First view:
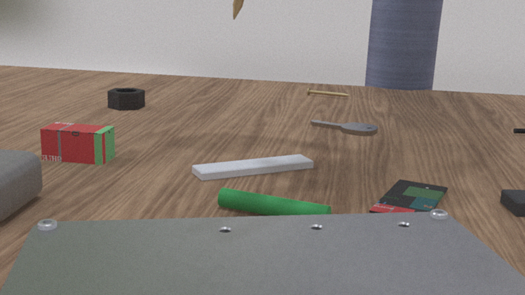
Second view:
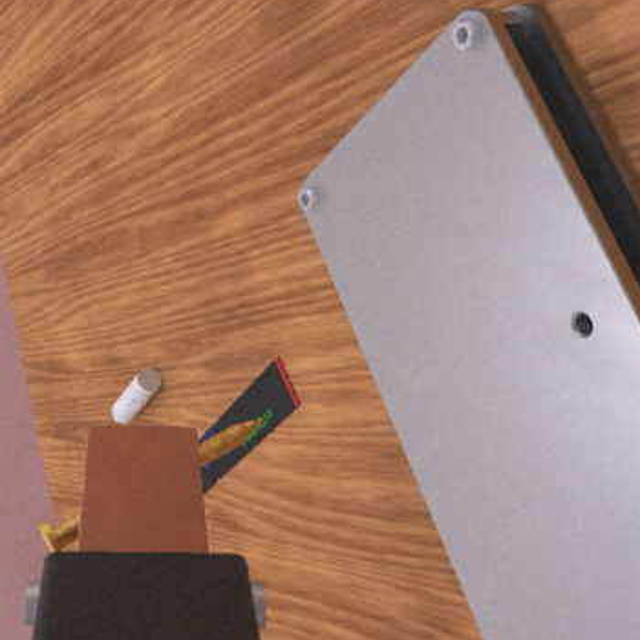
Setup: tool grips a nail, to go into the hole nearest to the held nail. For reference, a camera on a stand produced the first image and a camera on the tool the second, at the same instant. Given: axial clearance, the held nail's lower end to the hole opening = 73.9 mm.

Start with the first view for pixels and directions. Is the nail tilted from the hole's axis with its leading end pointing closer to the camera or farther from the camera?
farther

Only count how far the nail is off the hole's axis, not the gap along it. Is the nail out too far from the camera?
Yes

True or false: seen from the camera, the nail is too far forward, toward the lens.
False

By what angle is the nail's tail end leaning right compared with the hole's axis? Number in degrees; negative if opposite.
+13

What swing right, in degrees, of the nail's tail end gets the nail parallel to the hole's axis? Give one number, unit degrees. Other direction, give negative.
-13
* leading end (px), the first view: (233, 19)
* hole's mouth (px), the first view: (225, 229)
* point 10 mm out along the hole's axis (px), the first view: (225, 203)
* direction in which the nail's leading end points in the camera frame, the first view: [-0.27, 0.86, 0.43]
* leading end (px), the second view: (262, 419)
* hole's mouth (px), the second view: (581, 325)
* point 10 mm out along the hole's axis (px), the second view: (543, 335)
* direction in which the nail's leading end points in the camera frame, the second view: [0.85, -0.44, 0.28]
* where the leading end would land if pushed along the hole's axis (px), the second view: (587, 331)
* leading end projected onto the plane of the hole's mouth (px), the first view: (229, 229)

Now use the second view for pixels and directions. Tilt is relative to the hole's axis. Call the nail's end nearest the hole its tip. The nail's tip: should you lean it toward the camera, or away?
away

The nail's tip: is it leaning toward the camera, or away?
toward
